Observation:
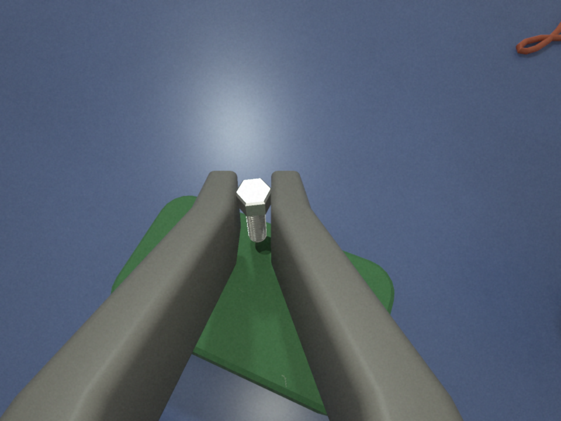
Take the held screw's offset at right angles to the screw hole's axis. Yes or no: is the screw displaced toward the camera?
No
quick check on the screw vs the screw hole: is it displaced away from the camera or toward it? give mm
away from the camera, 3 mm
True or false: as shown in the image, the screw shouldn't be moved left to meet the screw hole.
True
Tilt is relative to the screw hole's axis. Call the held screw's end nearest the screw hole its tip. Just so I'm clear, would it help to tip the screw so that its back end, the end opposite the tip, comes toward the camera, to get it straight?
Yes
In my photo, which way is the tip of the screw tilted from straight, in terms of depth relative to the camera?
Toward the camera
